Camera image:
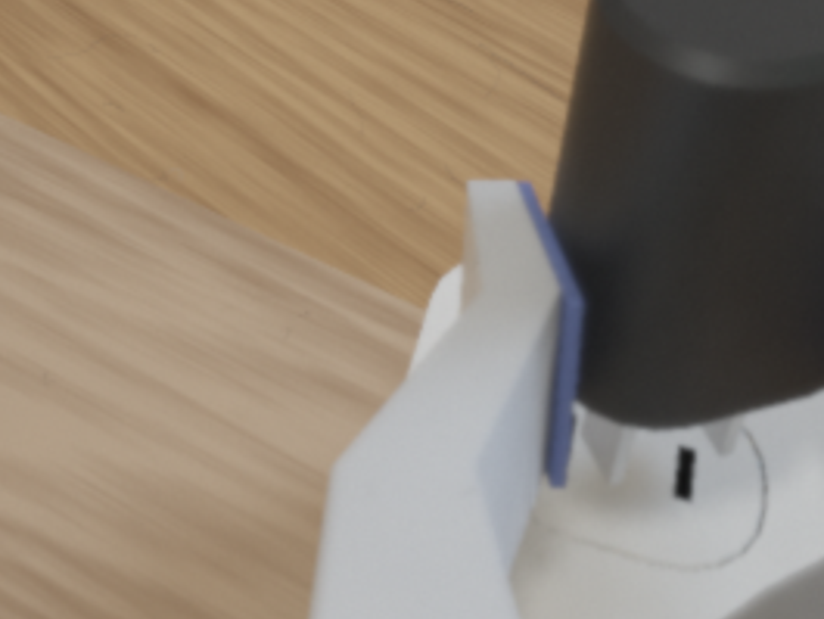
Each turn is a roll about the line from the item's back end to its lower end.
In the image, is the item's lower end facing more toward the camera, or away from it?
away
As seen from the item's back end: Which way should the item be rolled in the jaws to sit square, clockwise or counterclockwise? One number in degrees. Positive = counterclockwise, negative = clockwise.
-15
